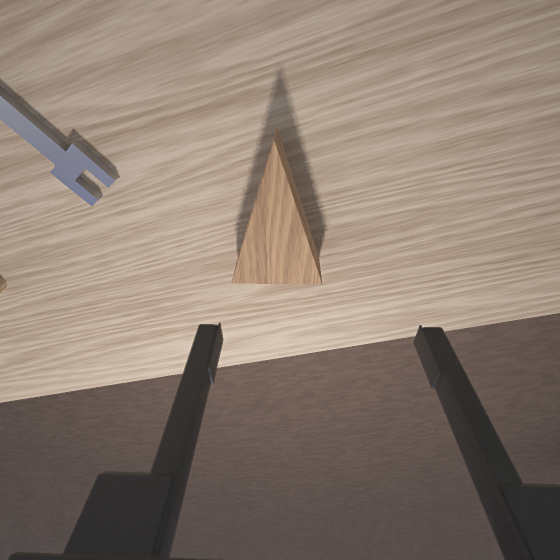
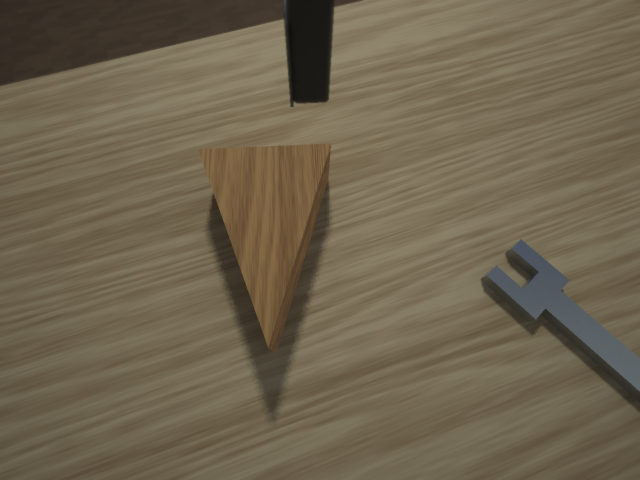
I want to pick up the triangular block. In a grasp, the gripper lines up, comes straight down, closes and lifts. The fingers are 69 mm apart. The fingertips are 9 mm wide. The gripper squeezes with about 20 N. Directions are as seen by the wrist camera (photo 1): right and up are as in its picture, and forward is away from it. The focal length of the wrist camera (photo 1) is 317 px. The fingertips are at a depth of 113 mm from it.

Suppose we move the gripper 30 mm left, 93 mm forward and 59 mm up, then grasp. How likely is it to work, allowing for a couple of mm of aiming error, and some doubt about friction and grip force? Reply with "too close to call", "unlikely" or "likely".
too close to call

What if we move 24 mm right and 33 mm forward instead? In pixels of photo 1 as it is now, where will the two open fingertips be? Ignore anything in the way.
(286, 319) and (436, 321)

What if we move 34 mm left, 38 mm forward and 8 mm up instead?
(166, 302) and (310, 304)

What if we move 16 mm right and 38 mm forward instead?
(270, 318) and (416, 320)

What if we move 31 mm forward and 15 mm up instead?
(234, 287) and (386, 289)
